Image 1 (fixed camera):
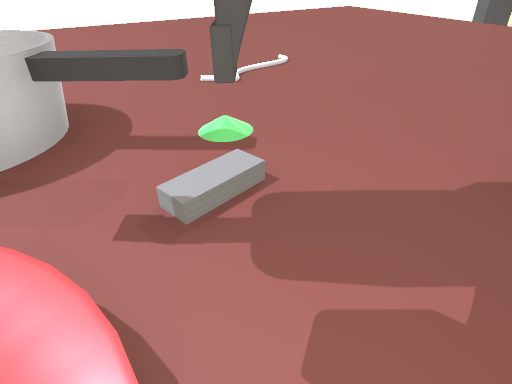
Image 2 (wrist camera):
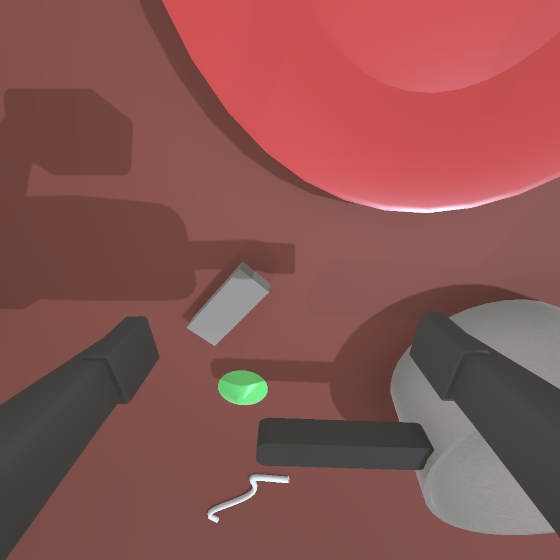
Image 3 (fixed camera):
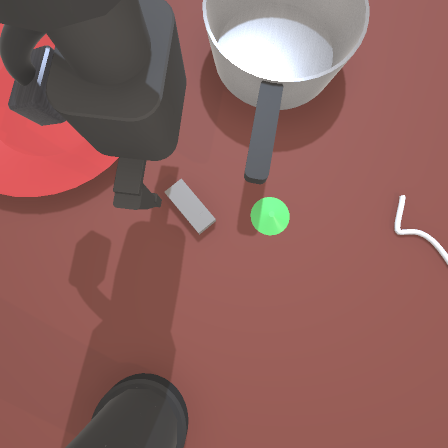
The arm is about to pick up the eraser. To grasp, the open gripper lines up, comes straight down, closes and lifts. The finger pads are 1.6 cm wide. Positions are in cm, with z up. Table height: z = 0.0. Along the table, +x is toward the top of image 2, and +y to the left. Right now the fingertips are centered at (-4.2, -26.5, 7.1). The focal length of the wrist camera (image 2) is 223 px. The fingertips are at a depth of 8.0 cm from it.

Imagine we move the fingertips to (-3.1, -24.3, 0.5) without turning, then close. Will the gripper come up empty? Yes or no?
Yes

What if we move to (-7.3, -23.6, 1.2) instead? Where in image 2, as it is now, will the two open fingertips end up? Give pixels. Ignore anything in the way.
(168, 317) and (309, 315)

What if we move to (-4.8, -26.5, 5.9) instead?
(172, 331) and (394, 328)

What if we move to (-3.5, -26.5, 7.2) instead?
(147, 325) and (421, 321)
